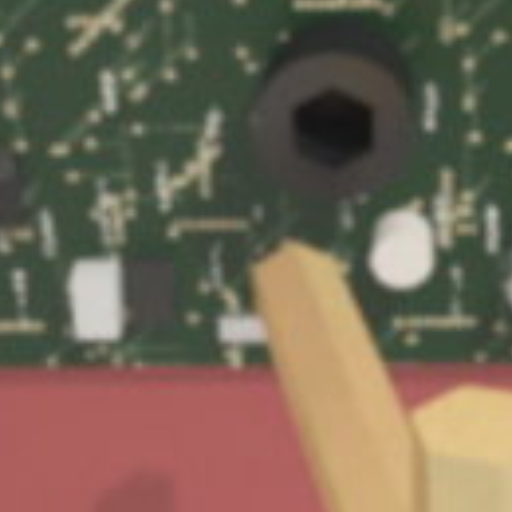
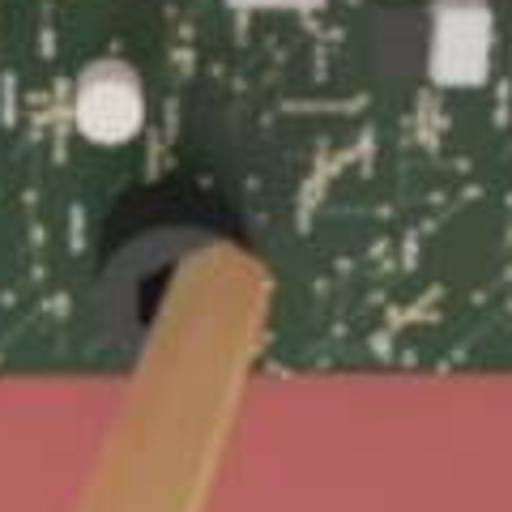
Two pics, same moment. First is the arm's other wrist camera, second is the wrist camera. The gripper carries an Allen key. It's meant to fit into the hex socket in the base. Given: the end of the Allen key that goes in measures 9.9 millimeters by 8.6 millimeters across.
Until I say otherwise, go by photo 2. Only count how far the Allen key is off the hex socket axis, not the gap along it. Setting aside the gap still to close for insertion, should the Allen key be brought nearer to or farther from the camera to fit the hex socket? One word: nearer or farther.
farther
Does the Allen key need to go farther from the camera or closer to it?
Farther from the camera, by 10.3 mm.
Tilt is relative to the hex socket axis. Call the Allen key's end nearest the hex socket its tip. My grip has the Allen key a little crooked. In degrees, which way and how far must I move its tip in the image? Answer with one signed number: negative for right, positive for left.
13°
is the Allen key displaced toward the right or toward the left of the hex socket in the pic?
toward the right
